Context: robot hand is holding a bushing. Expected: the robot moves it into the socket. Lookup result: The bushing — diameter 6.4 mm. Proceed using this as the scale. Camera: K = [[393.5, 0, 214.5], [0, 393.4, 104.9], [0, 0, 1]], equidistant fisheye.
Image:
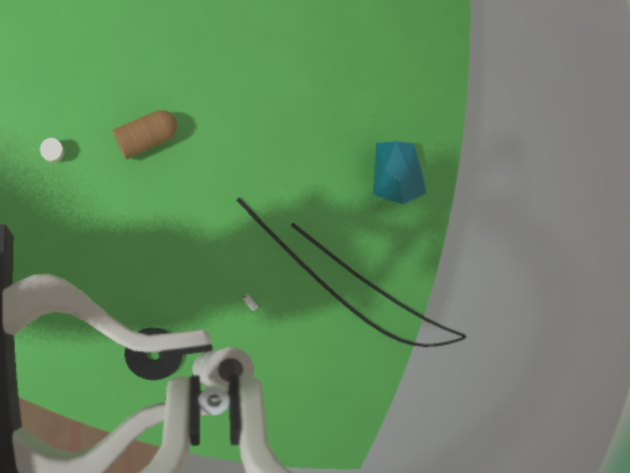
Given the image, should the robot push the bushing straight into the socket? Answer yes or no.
No. Tilt the bushing's back end 12° to the right, pivoting on its leading end. Move the bushing 4.8 mm to the right and 6.8 mm toward the top of the picture. Then guide it straight in.
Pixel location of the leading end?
(215,395)
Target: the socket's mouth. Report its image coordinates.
(230,369)
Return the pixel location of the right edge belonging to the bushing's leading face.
(228,395)
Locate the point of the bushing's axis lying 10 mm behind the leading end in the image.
(214,399)
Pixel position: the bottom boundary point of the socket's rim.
(230,381)
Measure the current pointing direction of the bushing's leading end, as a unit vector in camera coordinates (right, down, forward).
[0.02, 0.61, 0.79]
